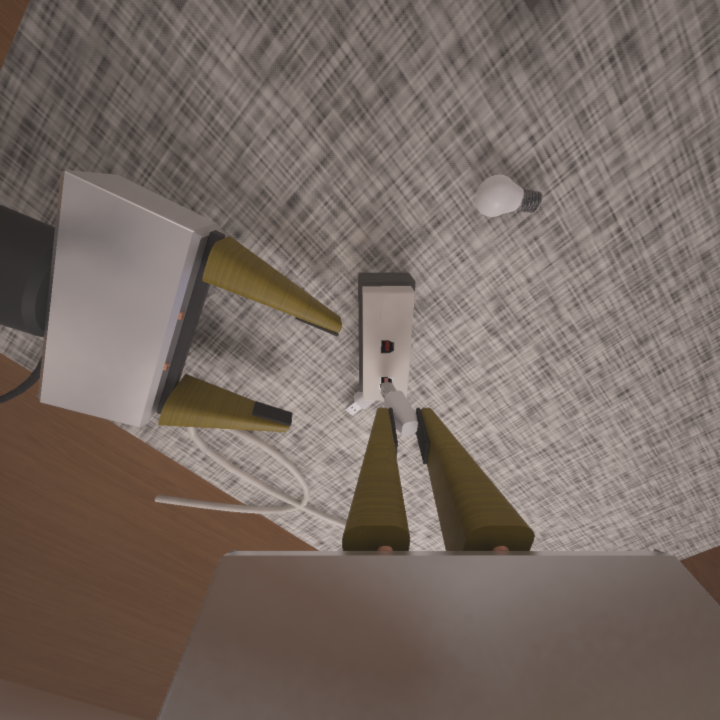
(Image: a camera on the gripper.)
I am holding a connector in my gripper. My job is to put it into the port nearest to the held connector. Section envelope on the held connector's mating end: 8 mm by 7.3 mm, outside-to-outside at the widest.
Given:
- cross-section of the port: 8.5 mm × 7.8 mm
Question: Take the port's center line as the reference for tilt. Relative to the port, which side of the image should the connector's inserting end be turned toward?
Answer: Right

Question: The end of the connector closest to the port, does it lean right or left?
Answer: It leans left.

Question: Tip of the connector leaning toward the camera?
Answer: Yes

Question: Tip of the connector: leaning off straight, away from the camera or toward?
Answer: Toward

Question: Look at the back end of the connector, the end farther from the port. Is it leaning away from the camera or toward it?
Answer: Away
